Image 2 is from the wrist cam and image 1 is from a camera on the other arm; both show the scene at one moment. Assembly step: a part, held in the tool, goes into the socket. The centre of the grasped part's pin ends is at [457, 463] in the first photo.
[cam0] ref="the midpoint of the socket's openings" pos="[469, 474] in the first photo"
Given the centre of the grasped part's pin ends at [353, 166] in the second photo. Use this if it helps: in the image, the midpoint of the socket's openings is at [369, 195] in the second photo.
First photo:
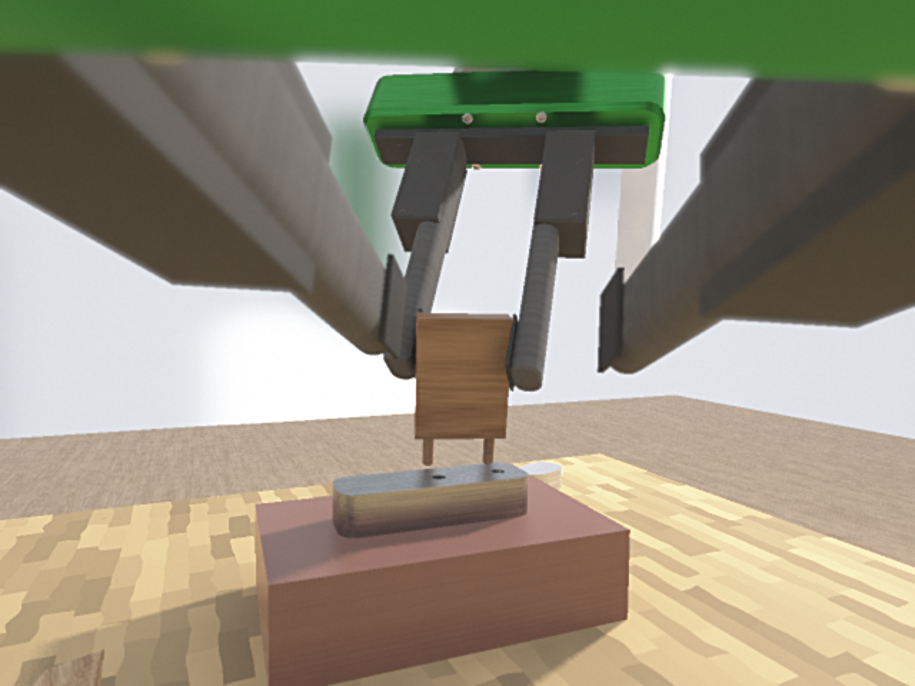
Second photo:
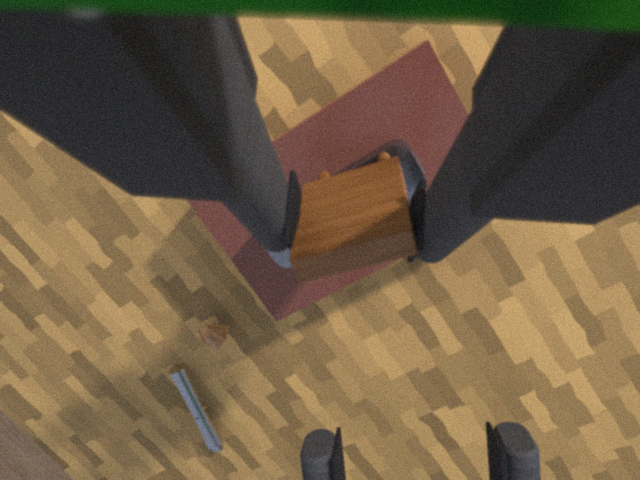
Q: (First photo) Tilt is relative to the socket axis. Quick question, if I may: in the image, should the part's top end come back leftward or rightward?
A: It should come back 2° leftward.

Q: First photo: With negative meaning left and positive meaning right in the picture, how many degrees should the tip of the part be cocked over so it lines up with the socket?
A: 2°

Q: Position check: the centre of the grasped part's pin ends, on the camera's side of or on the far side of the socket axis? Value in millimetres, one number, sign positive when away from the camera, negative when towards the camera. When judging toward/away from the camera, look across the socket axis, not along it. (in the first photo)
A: 12.6

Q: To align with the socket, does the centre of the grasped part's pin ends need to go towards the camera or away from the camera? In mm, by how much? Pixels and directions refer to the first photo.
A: Towards, 12.6 mm

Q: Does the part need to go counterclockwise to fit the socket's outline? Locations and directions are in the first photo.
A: Yes

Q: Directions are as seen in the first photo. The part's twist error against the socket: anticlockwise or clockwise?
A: The twist error is clockwise.

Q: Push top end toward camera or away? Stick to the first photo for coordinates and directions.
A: away

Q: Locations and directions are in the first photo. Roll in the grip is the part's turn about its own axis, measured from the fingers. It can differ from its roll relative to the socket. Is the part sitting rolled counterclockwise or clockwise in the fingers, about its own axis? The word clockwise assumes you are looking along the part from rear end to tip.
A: Counterclockwise

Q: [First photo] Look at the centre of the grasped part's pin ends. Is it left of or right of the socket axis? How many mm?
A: Left, 4.4 mm
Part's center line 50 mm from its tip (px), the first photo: [463, 342]
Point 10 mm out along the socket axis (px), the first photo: [469, 448]
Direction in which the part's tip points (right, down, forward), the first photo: [-0.04, 0.96, 0.27]
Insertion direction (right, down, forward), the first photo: [-0.01, 1.00, 0.06]
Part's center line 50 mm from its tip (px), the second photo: [353, 237]
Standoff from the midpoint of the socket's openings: 0.7 mm
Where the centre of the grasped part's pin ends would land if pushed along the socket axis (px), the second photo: [353, 165]
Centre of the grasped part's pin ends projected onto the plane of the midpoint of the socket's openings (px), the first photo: [457, 465]
